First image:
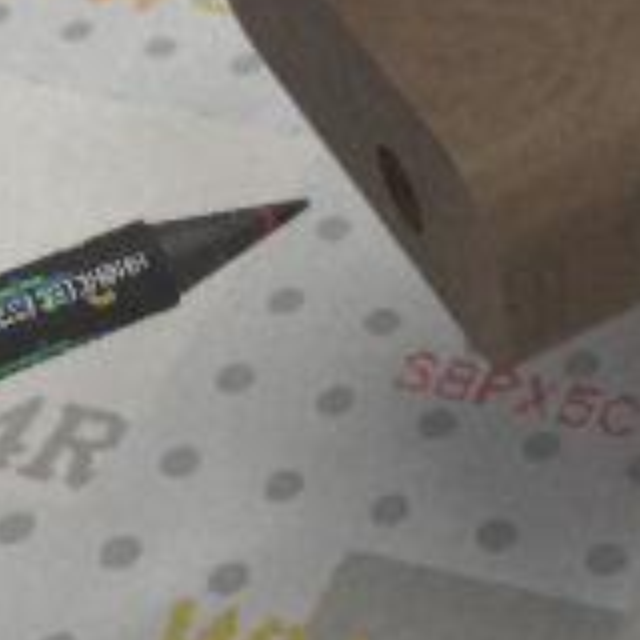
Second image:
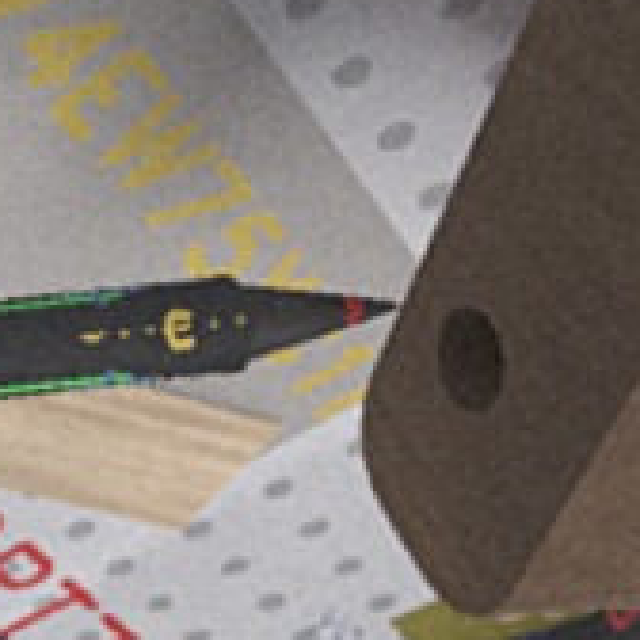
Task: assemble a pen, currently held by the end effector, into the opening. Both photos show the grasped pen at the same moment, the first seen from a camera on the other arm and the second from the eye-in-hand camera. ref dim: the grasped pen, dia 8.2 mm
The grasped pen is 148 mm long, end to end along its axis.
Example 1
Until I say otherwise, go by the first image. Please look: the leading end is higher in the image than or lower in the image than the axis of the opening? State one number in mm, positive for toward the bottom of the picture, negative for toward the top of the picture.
-2.1
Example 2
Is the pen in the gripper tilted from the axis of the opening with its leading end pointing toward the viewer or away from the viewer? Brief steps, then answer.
If it were straight, the pen would be seen about 79° from end-on
It's seen about 77° from end-on
Its rear end leans 79 - 77 = 2° toward the viewer, so its leading end points away from the viewer
Answer: Away
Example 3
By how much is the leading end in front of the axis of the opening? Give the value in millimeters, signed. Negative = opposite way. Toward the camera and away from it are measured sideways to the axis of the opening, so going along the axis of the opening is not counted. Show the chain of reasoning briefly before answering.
The first image: leading end at [308, 202], opening at [399, 189]
The second image: leading end at [395, 305], opening at [469, 359]
Let g be the gap along the axis, d the offset away from the first image's camera, and s the offset downward in the first image
s ≈ -2.1 mm
In the first image it looks 7.6 mm out along the axis: 0.97 g + 0.22 d = 7.6
In the second image it looks -4.8 mm across the axis (down is positive): -1.0 d - 0.01 s = -4.8
Solving: g = 6.7 mm, d = 4.8 mm
Answer: -4.8
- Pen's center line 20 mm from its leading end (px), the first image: [84, 292]
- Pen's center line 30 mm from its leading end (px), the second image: [29, 346]
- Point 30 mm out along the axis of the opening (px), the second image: [103, 384]
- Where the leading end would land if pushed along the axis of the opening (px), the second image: [479, 300]
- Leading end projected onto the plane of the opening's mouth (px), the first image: [378, 172]
